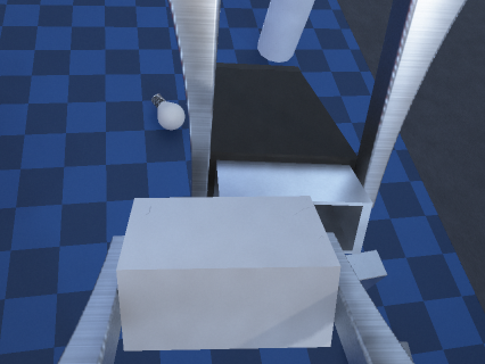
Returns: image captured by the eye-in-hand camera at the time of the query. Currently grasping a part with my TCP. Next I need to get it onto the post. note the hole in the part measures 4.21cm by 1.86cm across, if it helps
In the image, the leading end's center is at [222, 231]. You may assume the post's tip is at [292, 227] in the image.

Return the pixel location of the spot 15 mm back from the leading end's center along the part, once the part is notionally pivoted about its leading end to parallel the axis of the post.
[225, 272]

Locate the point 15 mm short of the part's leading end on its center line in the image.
[225, 269]

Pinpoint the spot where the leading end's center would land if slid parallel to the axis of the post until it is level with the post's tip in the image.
[222, 229]

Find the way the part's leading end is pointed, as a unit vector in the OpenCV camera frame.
[-0.02, -0.36, 0.93]

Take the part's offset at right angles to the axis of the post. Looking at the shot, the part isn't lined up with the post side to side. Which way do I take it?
Right

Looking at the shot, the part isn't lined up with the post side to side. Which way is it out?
Left

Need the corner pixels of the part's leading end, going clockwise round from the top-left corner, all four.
[134, 197], [309, 195], [303, 263], [139, 266]

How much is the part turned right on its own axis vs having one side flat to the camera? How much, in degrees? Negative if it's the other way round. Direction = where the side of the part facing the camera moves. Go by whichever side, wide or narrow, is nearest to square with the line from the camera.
4

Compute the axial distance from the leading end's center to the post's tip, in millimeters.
0.8

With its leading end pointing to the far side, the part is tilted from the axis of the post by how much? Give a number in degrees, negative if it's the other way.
3

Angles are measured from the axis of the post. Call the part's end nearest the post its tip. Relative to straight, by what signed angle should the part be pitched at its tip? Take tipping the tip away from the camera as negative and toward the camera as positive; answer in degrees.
+3°

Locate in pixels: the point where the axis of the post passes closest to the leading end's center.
[293, 229]

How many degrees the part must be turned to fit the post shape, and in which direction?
3° clockwise

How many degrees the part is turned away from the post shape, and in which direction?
3° counterclockwise

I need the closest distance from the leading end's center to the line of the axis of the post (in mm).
19.1
